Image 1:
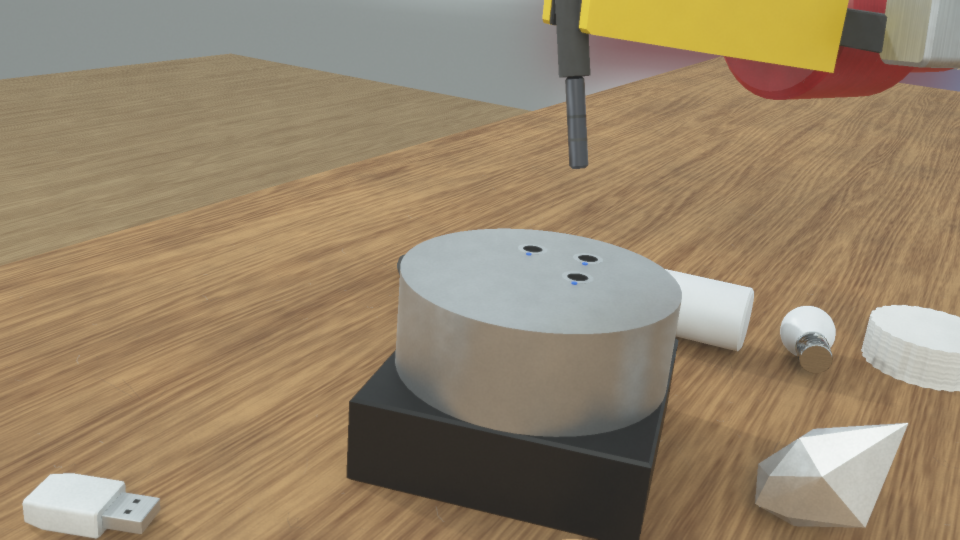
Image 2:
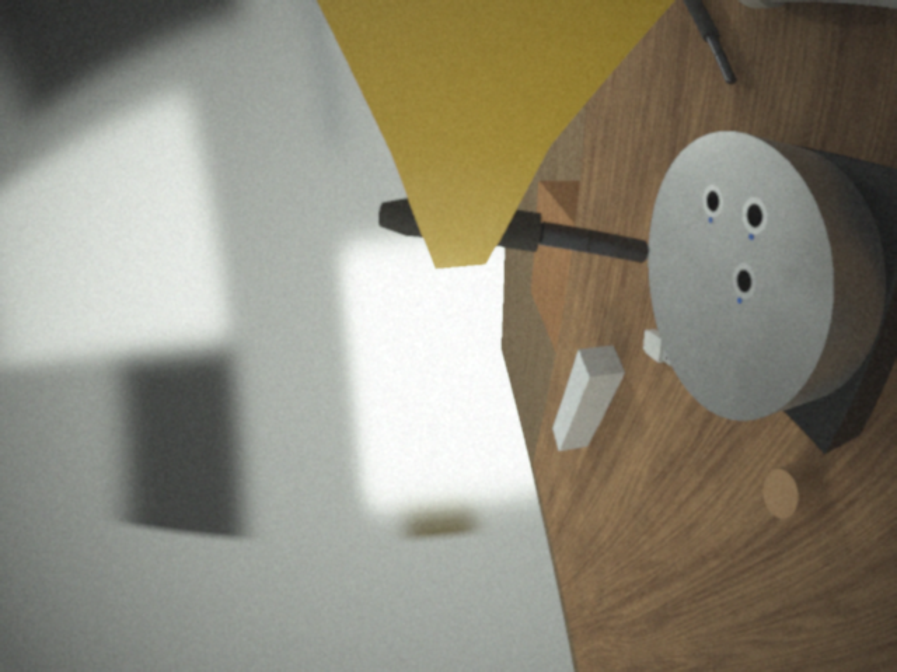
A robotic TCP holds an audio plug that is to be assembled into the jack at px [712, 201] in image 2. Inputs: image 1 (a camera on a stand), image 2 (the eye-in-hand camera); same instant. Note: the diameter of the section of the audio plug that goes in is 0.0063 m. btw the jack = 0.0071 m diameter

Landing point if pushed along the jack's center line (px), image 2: (737, 250)
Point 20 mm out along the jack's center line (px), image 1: (538, 195)
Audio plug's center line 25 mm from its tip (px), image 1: (575, 91)
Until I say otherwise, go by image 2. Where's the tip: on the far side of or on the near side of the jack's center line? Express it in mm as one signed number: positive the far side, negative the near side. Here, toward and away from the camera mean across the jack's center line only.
-12
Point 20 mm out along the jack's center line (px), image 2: (665, 198)
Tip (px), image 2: (646, 252)
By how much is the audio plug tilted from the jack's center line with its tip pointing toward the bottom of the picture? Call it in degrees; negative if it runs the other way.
12
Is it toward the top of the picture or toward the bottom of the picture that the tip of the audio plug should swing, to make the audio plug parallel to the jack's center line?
Up
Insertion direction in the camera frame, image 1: [-0.08, 0.93, 0.35]
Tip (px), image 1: (578, 168)
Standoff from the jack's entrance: 35 mm
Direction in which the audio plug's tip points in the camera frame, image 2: [0.99, 0.14, -0.07]
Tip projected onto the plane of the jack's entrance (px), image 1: (566, 267)
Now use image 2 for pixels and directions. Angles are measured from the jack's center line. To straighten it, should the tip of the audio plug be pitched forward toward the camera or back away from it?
The tip should be pitched back away from the camera.
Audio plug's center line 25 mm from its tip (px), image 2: (557, 235)
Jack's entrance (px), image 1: (532, 249)
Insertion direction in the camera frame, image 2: [0.99, -0.10, 0.03]
